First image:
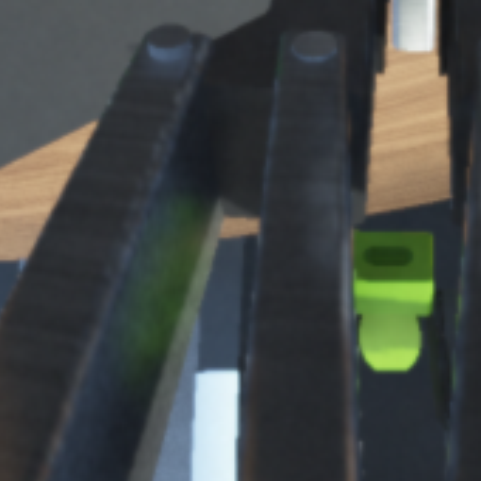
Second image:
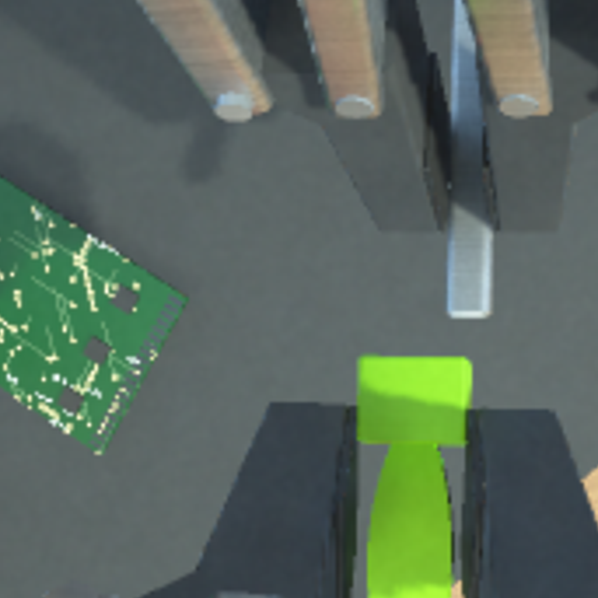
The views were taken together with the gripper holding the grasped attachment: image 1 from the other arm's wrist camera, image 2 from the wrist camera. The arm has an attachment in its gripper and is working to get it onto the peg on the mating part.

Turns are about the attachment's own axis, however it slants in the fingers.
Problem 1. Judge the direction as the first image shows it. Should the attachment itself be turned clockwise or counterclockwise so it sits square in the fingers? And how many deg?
Counterclockwise, 7°

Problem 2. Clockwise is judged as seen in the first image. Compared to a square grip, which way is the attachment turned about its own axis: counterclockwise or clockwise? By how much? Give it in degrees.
Clockwise, 7°

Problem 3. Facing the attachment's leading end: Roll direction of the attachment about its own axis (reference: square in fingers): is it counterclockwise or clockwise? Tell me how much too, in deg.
Clockwise, 7°
